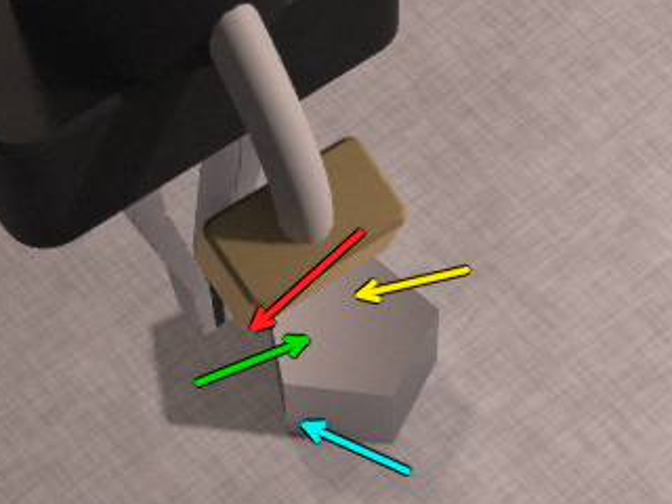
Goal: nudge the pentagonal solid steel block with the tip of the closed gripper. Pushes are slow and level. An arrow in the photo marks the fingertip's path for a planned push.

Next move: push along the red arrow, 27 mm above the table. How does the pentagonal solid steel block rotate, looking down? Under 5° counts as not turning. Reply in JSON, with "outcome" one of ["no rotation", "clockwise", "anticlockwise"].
{"outcome": "anticlockwise"}
